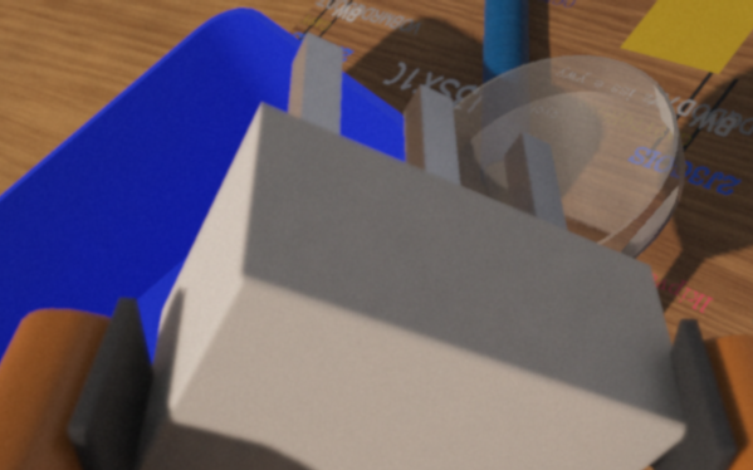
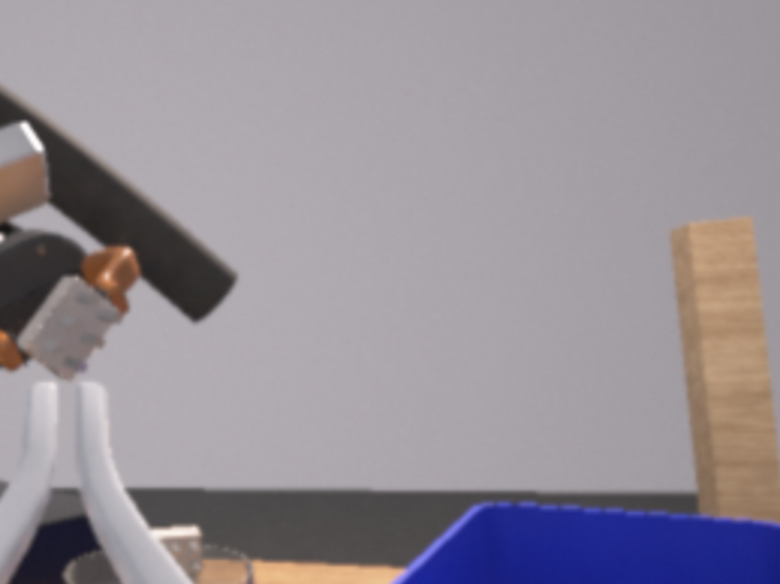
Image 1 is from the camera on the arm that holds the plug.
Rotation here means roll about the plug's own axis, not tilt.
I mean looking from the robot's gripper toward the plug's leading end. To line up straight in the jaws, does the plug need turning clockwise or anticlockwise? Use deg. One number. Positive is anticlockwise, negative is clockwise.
26.6
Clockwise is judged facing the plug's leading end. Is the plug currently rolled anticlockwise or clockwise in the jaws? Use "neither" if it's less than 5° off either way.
anticlockwise
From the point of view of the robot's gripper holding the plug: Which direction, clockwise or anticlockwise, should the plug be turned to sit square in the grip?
anticlockwise
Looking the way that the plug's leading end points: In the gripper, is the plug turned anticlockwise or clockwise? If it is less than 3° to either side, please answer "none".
clockwise
